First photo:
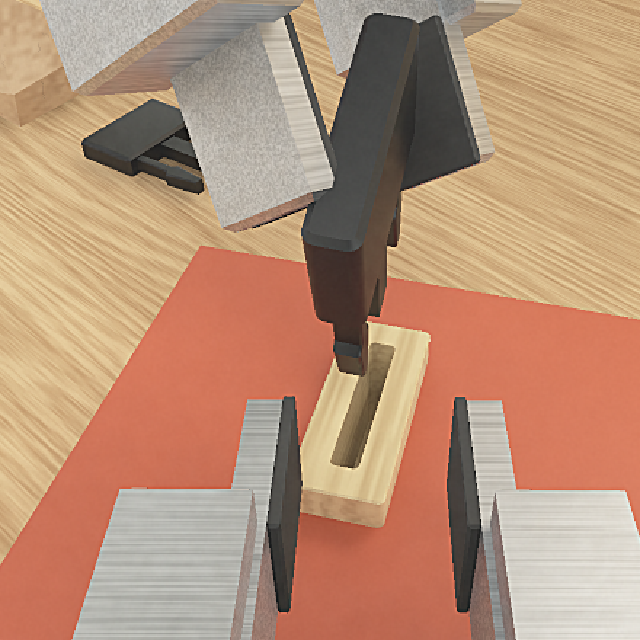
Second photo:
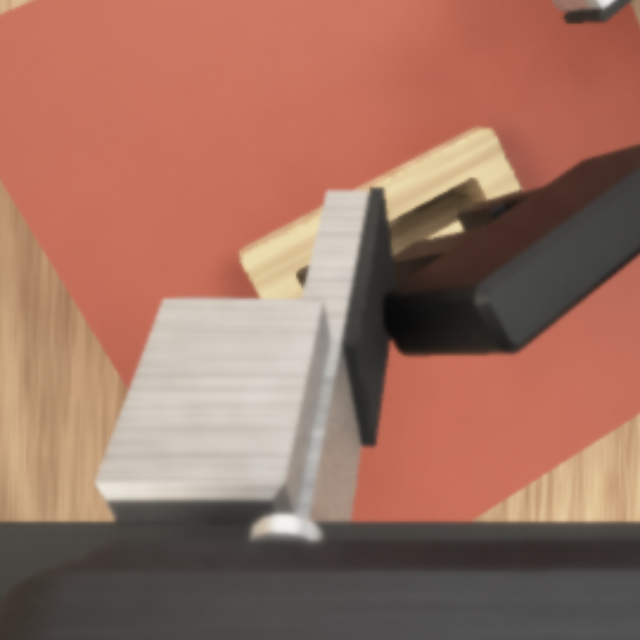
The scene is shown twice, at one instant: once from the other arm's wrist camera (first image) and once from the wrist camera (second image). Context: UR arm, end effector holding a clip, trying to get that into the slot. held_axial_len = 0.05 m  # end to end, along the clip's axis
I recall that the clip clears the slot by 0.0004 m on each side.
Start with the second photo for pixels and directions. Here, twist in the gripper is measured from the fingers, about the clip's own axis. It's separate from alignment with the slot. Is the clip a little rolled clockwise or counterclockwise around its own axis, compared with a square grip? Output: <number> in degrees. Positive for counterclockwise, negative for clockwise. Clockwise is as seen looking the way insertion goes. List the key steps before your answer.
Across its leading end, its midline runs from (395, 253) to (411, 282)
Square in the fingers, that would run from (404, 251) to (403, 284)
So it's rolled about 34° counterclockwise
So: 34
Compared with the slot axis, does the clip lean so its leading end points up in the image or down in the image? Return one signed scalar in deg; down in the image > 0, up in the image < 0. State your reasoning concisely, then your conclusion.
Leading end at (403, 268)
50 mm back along its center line: (618, 229)
If it were straight, that would be at (492, 342)
The difference has a component of 99.1 px up in the image
At about 9.53 px/mm, that's 99.1 / 9.53 = 10.4 mm
Its tail end leans asin(10.4 / 50) = 12° that way, so its leading end points down in the image
So: 12
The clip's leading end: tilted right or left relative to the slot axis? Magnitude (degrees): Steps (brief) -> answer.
Leading end at (403, 268)
50 mm back along its center line: (618, 229)
If it were straight, that would be at (492, 342)
The difference has a component of 136.5 px right
At about 9.11 px/mm, that's 136.5 / 9.11 = 15.0 mm
Its tail end leans asin(15.0 / 50) = 17° that way, so its leading end points left
So: left, 17 deg
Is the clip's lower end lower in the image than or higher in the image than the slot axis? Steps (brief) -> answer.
Leading end at (403, 268), slot at (394, 237)
Gap along the axis ≈ 25.1 mm
Pushed straight in, it lands at (378, 246)
Its miss has a component of 8.6 px down in the image
Scale that way ≈ 5.72 px/mm
Offset = 8.6 / 5.72 = 1.5 mm
So: lower
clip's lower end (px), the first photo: (370, 300)
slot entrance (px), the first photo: (364, 401)
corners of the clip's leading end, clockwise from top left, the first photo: (375, 228), (400, 233), (364, 377), (337, 371)
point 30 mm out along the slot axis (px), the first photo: (366, 290)
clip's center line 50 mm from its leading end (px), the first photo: (363, 121)
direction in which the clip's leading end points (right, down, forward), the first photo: [-0.01, 0.36, 0.93]
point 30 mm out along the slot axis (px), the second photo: (429, 261)
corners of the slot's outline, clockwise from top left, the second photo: (293, 272), (475, 175), (489, 204), (309, 302)
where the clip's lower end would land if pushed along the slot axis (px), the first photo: (368, 390)
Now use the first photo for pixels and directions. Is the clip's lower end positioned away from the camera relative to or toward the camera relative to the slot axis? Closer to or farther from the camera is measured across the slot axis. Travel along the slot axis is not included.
away
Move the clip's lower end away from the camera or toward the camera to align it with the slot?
toward
